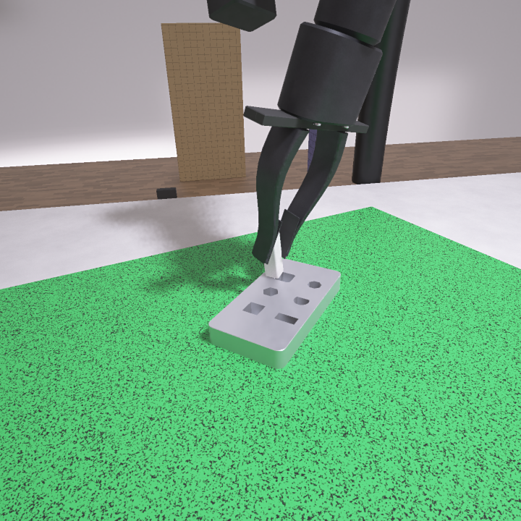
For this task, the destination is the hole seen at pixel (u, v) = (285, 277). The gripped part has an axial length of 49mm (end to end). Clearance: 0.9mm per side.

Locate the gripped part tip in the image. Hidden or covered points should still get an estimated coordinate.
(274,273)

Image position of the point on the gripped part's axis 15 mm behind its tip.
(272,259)

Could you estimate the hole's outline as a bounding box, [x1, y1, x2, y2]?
[273, 271, 296, 282]

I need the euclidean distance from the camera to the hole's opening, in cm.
31.6 cm

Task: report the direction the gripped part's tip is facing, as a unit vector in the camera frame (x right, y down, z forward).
[0.12, 0.79, 0.60]

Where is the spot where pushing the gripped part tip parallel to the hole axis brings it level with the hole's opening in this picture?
(274,274)

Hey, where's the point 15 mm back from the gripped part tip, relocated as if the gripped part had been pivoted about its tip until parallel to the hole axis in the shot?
(274,257)

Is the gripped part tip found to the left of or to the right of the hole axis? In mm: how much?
8.8 mm left

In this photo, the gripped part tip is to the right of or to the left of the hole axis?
left

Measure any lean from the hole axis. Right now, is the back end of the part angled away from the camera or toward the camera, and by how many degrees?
Toward the camera, 10 degrees

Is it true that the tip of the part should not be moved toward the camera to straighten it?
No

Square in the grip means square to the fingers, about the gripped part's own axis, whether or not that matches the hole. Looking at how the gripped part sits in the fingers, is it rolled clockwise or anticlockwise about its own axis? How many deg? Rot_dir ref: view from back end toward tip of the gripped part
Hard to tell from this view: somewhere between 9° clockwise and 23° anticlockwise. A closer look or another angle would help.

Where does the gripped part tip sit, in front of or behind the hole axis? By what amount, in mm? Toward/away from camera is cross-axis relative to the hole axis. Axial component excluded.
4.0 mm behind

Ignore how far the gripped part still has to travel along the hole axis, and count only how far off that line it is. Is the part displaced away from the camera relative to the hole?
Yes

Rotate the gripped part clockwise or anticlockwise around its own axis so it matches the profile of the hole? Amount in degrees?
Can't tell exactly from this view: probably between 8° clockwise and 24° anticlockwise. A closer look or another angle would help.
